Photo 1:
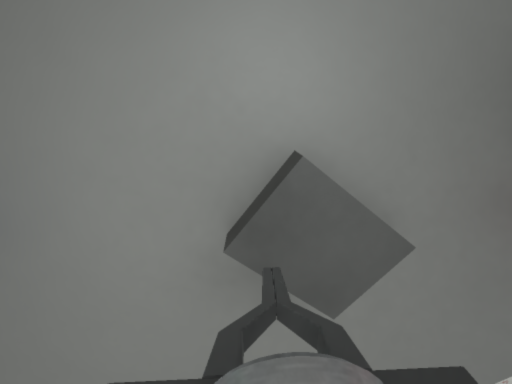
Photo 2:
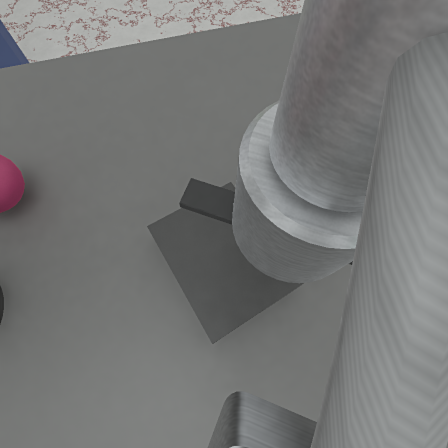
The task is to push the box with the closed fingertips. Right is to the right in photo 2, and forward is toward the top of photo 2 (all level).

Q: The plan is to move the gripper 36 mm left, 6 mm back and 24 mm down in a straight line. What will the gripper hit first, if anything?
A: The box
